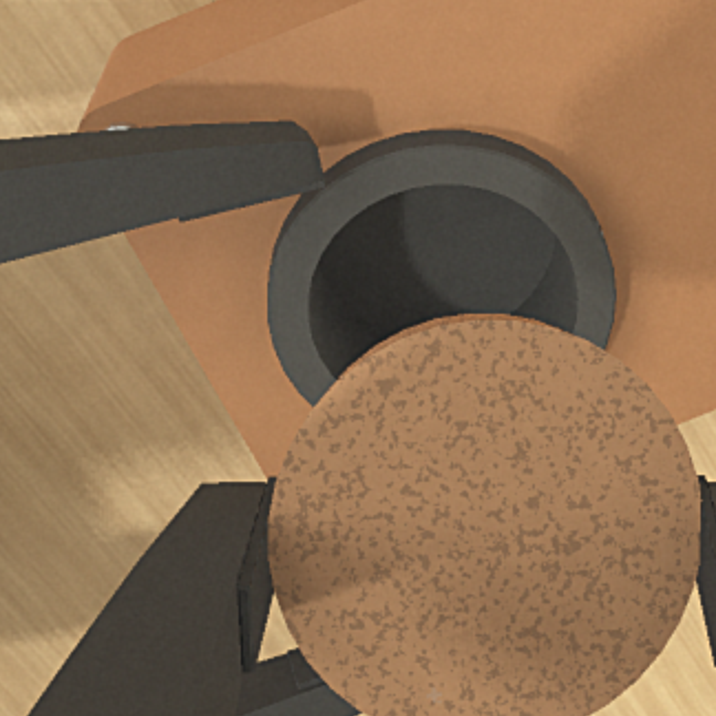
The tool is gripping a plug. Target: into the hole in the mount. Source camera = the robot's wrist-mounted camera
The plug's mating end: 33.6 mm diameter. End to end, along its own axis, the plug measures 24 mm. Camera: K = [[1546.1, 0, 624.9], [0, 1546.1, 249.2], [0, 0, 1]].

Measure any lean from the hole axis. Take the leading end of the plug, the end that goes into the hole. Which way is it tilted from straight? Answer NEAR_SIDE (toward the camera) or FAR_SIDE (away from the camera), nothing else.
FAR_SIDE
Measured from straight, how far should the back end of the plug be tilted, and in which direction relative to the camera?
20°, away from the camera
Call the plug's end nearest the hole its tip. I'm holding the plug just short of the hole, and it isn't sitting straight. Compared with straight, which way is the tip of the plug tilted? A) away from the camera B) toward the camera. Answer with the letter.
A
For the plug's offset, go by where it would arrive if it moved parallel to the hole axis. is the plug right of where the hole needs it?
yes
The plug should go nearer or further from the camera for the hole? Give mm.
Further, 8 mm.
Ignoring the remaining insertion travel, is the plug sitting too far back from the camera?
No.
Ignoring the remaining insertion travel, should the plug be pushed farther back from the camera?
Yes.
